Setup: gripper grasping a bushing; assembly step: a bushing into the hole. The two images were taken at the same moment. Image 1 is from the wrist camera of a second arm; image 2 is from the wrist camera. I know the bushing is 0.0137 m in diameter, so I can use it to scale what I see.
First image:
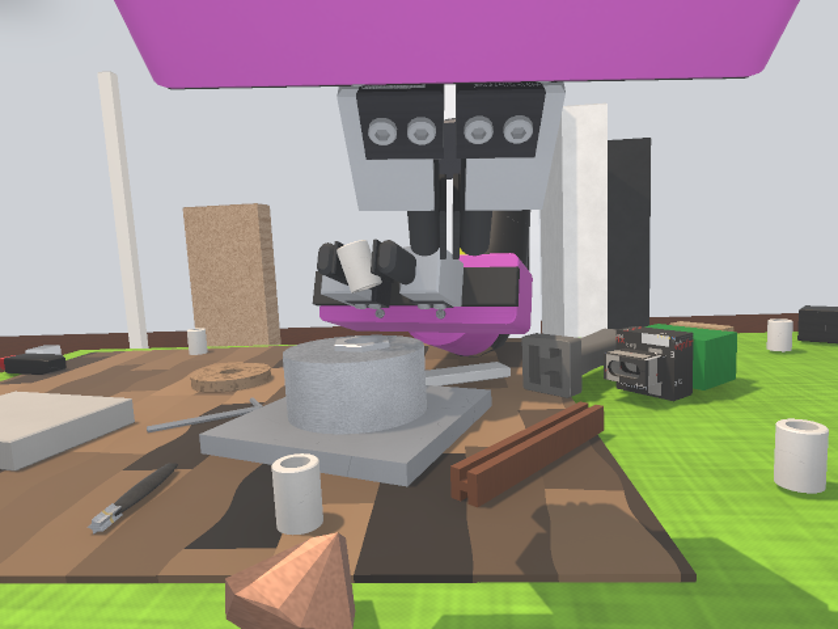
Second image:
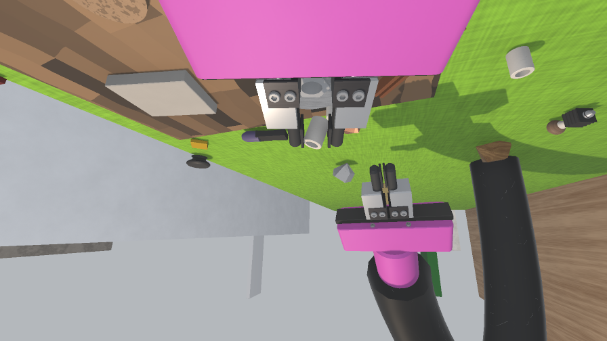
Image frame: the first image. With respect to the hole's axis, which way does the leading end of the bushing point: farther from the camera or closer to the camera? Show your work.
If it were straight, the bushing would be seen about 85° from end-on
It's seen about 96° from end-on
Its rear end leans 96 - 85 = 11° farther from the camera, so its leading end points closer to the camera
So: Closer

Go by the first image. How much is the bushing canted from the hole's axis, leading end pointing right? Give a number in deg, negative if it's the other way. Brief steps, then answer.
Leading end at (366, 287)
10 mm back along its center line: (358, 265)
If it were straight, that would be at (365, 264)
The difference has a component of 6.5 px left
At about 2.38 px/mm, that's 6.5 / 2.38 = 2.7 mm
Its rear end leans asin(2.7 / 10) = 16° that way, so its leading end points right
So: 16

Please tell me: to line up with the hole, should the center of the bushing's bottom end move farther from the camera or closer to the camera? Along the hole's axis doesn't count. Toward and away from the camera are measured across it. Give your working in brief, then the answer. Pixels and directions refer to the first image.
The first image: leading end at (366, 287), hole at (361, 340)
The second image: leading end at (320, 121), hole at (311, 88)
Let g be the gap along the axis, d the offset away from the first image's camera, and s the offset to the right in the first image
s ≈ 3.5 mm
In the first image it looks 21.9 mm out along the axis: 0.98 g + 0.18 d = 21.9
In the second image it looks 22.3 mm out along the axis: 0.82 g - 0.49 d - 0.28 s = 22.3
Solving: g = 23.8 mm, d = -7.7 mm
So: Farther
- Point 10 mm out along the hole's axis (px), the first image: (360, 317)
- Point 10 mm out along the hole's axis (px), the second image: (311, 100)
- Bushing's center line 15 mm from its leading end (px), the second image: (313, 139)
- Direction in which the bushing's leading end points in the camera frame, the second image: [0.34, -0.91, 0.25]
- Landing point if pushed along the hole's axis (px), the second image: (320, 92)
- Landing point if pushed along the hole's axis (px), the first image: (370, 342)

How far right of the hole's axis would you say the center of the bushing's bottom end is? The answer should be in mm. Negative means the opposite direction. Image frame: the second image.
6.6

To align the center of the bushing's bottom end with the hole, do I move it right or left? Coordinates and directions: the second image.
Left
